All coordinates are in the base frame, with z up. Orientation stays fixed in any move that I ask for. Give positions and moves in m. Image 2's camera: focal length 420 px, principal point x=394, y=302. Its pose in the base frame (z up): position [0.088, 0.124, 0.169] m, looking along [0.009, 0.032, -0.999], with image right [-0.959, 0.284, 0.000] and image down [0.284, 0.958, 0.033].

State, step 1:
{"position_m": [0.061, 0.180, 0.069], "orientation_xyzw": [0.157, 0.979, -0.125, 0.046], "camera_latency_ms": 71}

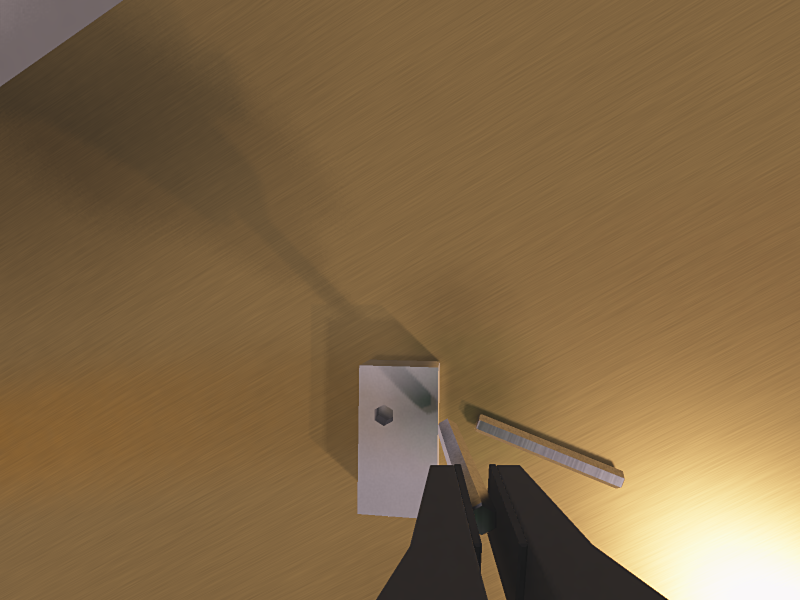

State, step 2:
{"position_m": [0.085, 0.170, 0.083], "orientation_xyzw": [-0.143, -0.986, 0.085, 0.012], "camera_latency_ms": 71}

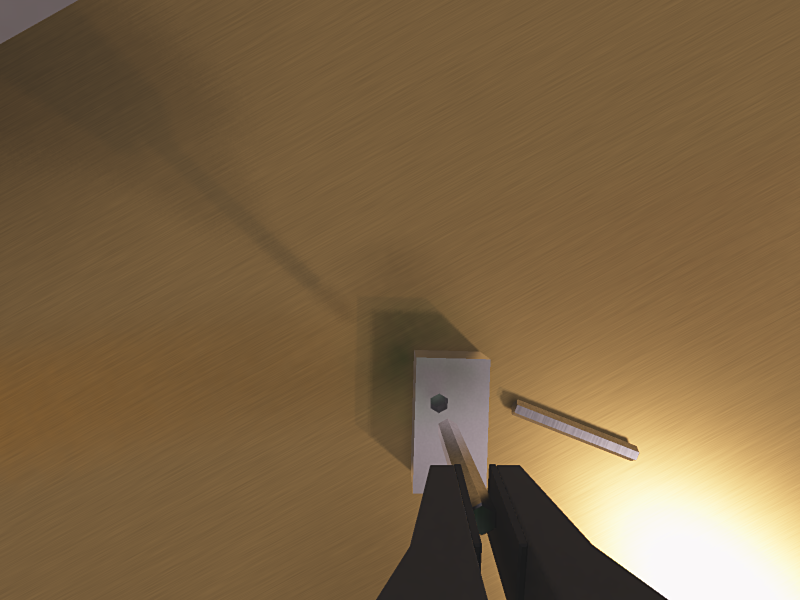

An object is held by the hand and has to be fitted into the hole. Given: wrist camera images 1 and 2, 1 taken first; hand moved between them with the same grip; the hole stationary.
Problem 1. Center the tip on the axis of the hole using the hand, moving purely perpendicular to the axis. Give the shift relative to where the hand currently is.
[0.000, -0.002, 0.000]

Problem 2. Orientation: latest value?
[-0.143, -0.986, 0.085, 0.012]

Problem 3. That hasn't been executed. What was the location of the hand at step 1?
[0.061, 0.180, 0.069]

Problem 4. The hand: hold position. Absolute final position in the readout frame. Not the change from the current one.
[0.085, 0.170, 0.083]
